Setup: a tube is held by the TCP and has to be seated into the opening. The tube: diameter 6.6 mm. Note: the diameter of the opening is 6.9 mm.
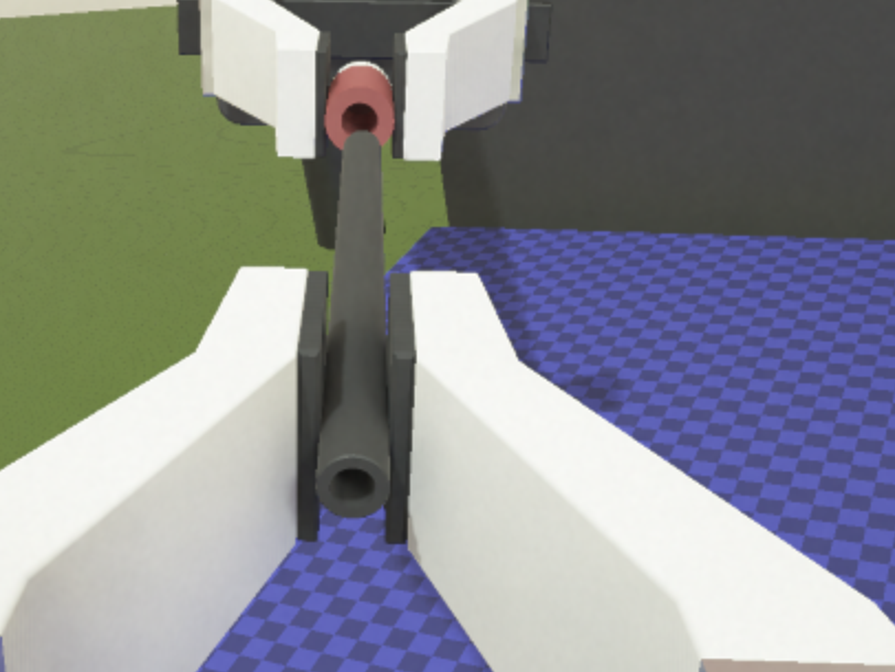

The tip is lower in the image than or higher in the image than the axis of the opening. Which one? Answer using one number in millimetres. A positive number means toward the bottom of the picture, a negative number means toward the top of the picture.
0.1
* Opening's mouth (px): (359, 121)
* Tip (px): (362, 149)
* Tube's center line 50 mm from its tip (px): (359, 246)
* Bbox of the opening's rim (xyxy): [341, 102, 378, 139]
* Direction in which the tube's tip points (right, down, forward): [0.03, -0.41, 0.91]
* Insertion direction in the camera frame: [0.03, -0.41, 0.91]

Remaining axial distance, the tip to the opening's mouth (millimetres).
Hard to tell from nearly end-on: probably 0 to 24 mm. A look from the side would help.
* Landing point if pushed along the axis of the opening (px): (362, 121)
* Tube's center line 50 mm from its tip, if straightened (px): (359, 246)
